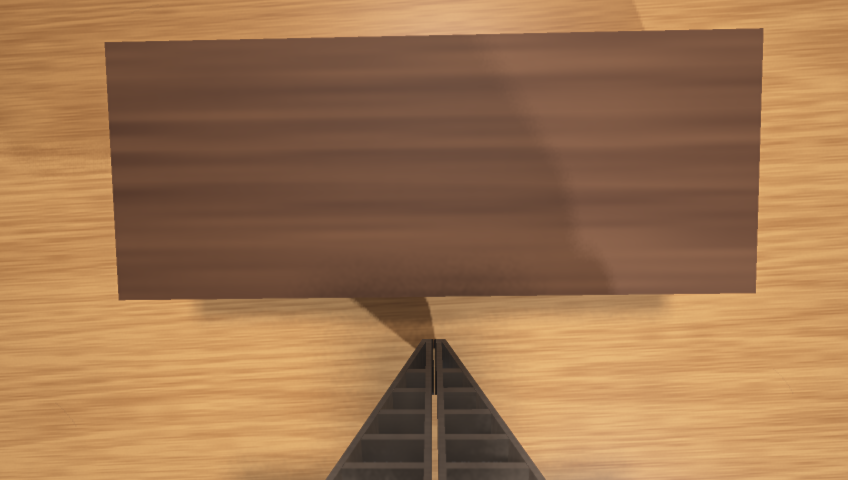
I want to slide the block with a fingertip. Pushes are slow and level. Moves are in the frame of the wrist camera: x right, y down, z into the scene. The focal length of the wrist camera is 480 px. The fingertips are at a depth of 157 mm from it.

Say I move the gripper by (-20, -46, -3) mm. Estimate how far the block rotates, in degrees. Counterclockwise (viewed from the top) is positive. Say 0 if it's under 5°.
-17
